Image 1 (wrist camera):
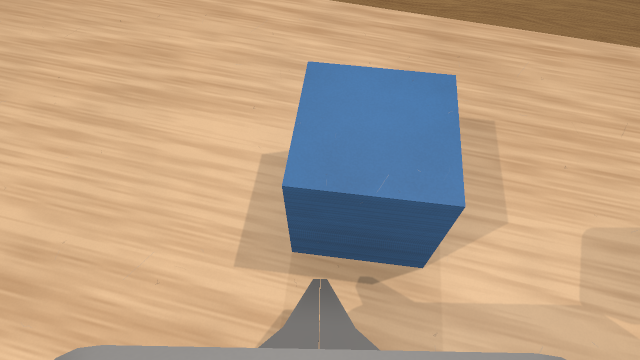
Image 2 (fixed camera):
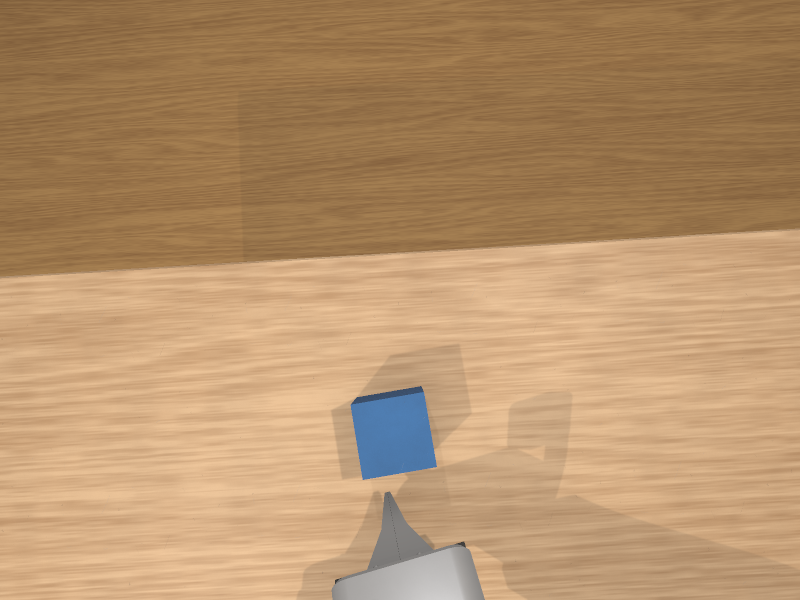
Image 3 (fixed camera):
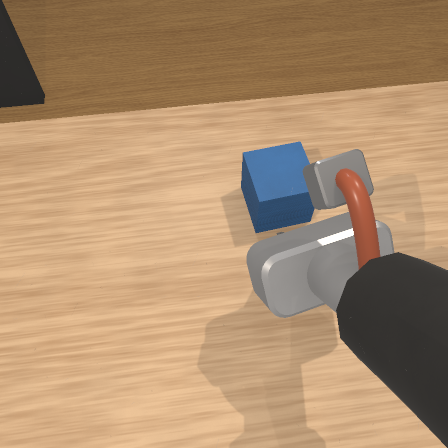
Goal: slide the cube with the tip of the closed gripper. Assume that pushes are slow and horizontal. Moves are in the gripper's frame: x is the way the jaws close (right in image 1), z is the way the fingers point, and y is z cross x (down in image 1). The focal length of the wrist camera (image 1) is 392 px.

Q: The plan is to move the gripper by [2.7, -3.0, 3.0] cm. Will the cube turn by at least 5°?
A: Yes.

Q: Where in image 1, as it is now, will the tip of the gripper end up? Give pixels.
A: [383, 187]

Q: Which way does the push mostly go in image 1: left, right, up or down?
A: up

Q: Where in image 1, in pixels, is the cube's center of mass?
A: [368, 169]
